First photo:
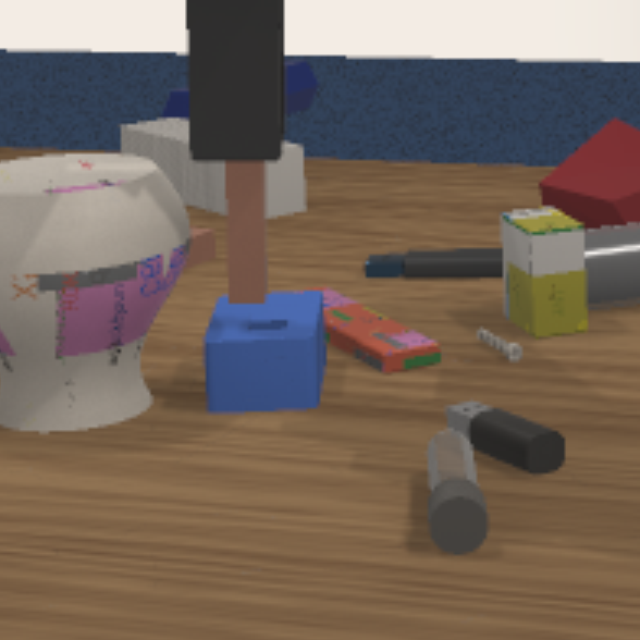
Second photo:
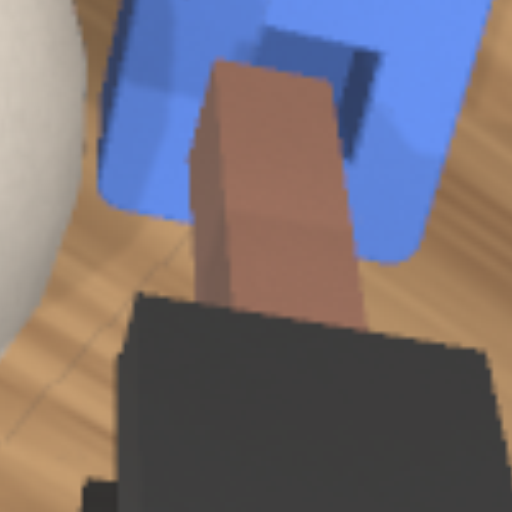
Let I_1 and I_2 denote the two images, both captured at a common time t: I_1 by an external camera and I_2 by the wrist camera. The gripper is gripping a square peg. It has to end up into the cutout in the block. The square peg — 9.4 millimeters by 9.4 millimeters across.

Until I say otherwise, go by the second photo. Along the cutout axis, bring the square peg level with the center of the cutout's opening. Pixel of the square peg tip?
(254, 83)
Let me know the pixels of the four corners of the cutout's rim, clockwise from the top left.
(264, 29), (380, 55), (350, 162), (237, 138)
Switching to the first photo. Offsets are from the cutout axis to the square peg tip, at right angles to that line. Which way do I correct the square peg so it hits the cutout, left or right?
right
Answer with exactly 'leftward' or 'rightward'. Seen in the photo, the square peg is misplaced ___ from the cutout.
leftward
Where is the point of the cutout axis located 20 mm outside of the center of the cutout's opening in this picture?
(263, 249)
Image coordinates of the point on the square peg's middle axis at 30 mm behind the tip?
(245, 187)
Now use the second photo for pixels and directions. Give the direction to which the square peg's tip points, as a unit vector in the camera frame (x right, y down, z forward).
[-0.10, -0.64, 0.76]
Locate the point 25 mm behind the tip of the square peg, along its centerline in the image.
(277, 306)
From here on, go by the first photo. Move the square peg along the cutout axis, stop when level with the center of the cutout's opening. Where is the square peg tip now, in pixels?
(249, 325)
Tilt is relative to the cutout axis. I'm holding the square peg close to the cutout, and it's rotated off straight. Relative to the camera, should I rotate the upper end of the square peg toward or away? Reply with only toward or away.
away
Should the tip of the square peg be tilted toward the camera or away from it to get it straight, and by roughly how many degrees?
Toward the camera, 9.4°
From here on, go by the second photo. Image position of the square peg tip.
(258, 119)
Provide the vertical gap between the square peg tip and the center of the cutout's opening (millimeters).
8 mm
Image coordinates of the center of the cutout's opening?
(308, 97)
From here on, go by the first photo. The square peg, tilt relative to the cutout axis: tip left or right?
Left
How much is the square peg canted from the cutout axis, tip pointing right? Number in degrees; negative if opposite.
-2.0
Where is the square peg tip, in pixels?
(248, 295)
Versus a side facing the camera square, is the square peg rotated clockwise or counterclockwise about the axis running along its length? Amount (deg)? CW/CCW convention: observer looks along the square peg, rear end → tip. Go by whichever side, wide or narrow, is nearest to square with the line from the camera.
Can't tell exactly from this view: probably between 28.0° clockwise and 14.0° counterclockwise. I'd look again from closer, or from another side.
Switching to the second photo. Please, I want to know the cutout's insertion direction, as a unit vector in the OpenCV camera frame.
[-0.09, -0.51, 0.86]
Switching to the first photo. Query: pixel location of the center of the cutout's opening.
(267, 324)
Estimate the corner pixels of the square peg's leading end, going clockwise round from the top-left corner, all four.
(231, 288), (267, 288), (265, 303), (228, 303)
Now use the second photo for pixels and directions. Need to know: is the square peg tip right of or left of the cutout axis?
Left
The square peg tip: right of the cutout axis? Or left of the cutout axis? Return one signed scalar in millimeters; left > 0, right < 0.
4
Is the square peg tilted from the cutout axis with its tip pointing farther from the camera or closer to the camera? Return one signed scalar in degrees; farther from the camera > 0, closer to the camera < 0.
-9.6
